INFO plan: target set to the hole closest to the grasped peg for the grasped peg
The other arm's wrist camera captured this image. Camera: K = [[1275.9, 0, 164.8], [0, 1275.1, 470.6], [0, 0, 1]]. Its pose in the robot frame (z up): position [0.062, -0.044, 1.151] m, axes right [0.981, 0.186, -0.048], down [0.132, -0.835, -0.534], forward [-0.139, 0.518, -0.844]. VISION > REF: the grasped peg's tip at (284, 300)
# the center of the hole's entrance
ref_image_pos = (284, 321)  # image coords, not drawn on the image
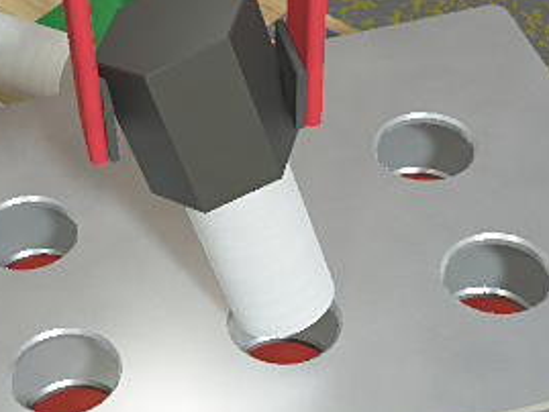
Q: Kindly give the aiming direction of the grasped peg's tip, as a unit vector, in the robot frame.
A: [0.34, -0.08, -0.94]
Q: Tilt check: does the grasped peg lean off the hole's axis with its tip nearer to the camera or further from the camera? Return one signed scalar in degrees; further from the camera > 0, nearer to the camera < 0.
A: -3.8
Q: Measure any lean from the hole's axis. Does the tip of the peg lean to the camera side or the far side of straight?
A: It leans to the camera side, by 3.8°.
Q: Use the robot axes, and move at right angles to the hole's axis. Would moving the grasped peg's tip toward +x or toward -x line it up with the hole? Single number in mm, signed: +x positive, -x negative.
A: 0.2
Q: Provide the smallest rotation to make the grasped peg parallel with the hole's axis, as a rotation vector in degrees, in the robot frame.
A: [1, 18, -1]
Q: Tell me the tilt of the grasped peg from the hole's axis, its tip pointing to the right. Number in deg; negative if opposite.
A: 17.7
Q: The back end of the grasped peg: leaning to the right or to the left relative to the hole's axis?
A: Left
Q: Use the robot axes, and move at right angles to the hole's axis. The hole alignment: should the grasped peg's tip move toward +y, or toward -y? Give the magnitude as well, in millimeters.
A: -y, 1.0 mm
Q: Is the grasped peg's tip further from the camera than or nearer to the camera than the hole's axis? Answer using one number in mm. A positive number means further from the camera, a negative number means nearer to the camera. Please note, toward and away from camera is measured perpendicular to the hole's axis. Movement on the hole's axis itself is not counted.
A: 1.0
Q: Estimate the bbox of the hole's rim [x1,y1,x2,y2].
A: [231, 282, 338, 361]
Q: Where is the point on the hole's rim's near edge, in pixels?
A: (283, 361)
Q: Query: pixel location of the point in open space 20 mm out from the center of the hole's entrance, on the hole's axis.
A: (285, 267)
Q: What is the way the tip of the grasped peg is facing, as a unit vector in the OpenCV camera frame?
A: [0.36, 0.62, 0.70]
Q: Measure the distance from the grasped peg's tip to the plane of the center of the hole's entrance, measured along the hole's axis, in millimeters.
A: 6.9 mm
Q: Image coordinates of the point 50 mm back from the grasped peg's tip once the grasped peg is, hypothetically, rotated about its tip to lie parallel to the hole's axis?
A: (286, 148)
